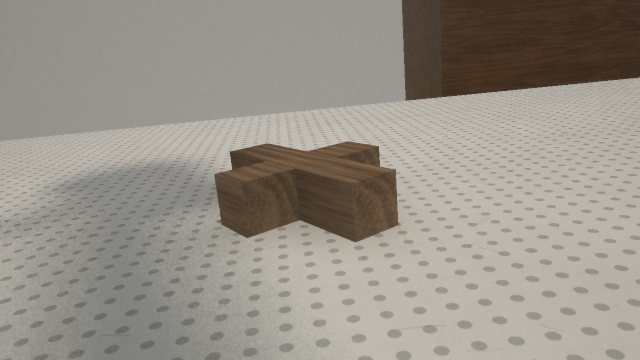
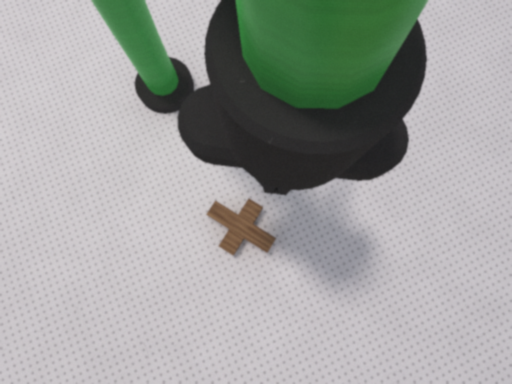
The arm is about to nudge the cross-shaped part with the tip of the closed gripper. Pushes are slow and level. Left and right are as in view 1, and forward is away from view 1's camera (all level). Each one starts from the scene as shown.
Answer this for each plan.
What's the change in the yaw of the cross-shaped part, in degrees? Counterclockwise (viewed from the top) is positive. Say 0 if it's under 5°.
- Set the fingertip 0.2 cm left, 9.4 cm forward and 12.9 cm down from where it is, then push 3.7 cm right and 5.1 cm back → 0
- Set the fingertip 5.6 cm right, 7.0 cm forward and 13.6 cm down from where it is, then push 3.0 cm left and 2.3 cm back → 29
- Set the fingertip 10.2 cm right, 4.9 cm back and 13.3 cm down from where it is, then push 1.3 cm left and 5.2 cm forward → 23
